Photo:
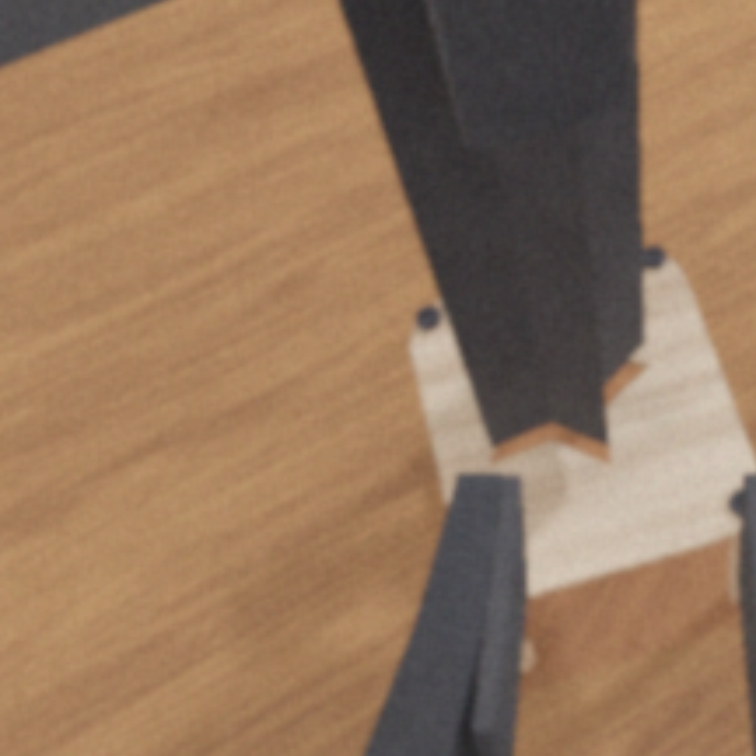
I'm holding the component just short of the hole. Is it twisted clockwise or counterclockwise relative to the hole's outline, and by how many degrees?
Counterclockwise, 2 degrees.
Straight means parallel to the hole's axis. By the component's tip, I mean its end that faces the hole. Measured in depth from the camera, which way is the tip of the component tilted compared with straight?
Away from the camera
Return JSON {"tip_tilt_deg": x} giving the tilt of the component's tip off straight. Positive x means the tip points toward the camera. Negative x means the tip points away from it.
{"tip_tilt_deg": -6}
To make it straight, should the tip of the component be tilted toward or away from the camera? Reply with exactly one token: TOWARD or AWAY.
TOWARD
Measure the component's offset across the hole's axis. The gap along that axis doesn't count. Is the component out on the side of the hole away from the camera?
No
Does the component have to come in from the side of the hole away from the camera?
No
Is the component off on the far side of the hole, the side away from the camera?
No
